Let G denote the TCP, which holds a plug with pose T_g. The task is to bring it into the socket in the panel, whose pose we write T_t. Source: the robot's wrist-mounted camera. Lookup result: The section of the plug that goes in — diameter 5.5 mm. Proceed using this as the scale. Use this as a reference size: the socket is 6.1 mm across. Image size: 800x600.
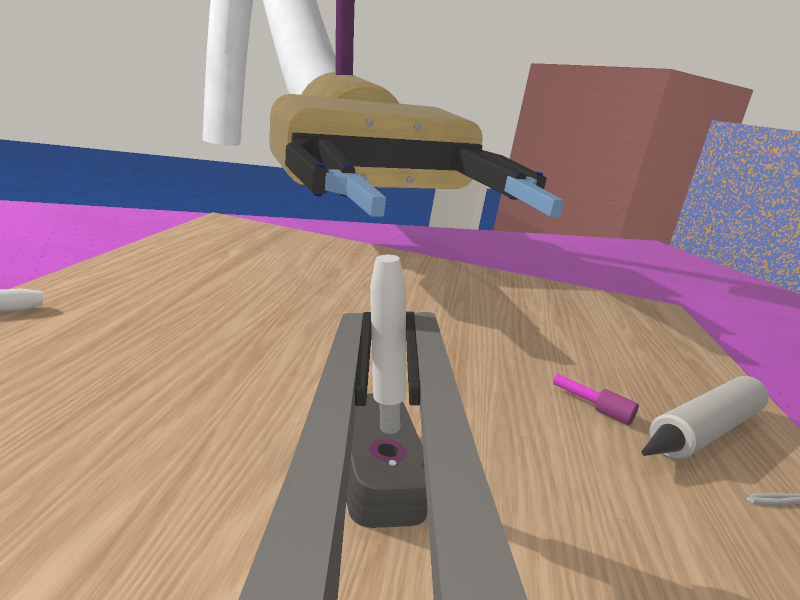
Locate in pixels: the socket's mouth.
[388, 450]
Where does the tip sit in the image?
[390, 429]
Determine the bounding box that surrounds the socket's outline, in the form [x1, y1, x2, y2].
[377, 443, 398, 457]
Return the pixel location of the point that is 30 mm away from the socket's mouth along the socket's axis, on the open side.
[405, 355]
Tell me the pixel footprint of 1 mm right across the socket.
3.6
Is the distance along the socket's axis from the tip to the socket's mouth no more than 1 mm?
no
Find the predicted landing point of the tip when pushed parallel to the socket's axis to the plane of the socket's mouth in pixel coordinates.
[386, 452]
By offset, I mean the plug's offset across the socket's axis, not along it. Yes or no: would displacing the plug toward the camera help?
No
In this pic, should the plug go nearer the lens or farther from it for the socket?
Farther
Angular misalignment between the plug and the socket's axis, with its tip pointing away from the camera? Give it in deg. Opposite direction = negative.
4
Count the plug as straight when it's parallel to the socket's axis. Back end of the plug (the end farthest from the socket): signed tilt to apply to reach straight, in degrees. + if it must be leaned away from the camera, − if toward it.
4°
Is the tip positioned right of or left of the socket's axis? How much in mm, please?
0 mm
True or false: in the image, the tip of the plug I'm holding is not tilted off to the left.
True
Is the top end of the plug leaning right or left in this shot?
Left.
